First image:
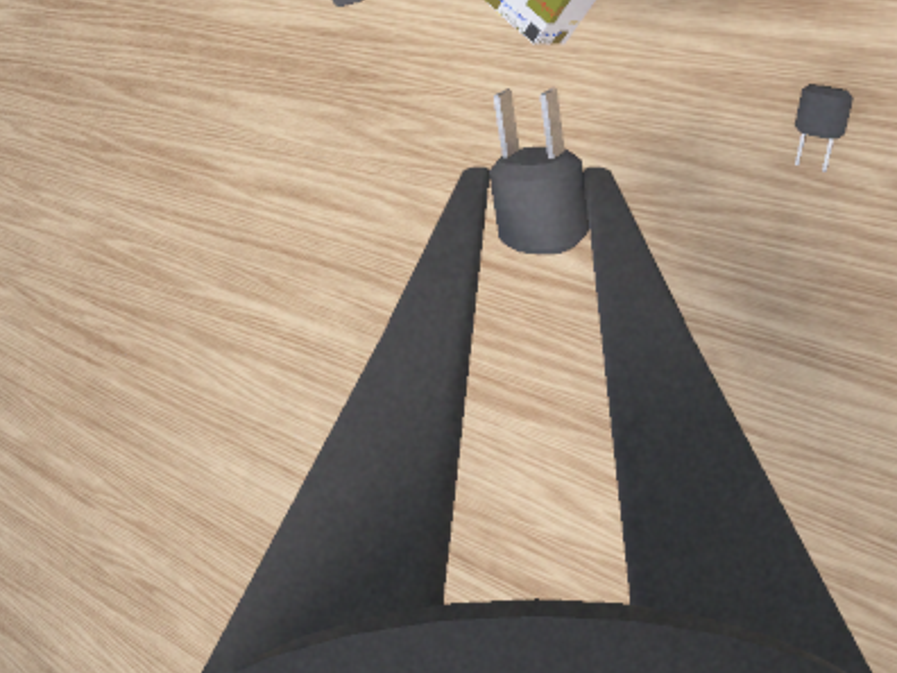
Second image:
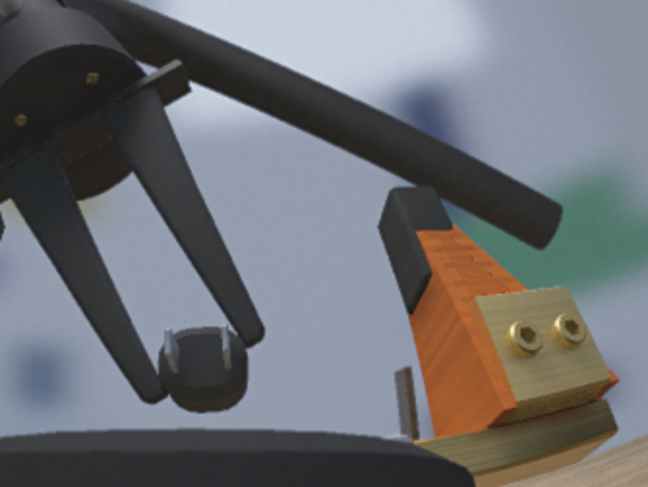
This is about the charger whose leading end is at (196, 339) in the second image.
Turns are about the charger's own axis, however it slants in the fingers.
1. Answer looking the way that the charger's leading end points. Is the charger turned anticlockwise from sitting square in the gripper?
Yes

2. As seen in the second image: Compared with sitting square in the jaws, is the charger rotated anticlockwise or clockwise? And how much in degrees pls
Clockwise, 27°

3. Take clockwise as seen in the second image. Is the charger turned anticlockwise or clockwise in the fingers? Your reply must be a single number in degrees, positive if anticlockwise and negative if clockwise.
-27
